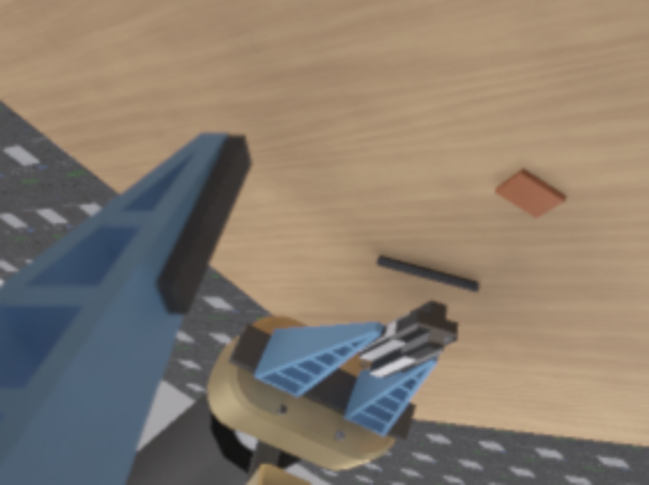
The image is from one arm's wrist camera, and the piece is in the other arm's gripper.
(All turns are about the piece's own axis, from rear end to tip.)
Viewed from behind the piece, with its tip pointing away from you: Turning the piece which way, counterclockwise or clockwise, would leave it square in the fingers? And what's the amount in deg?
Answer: 12 degrees counterclockwise

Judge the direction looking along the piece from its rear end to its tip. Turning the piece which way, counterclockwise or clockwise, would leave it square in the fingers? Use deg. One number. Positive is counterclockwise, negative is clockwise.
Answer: 12
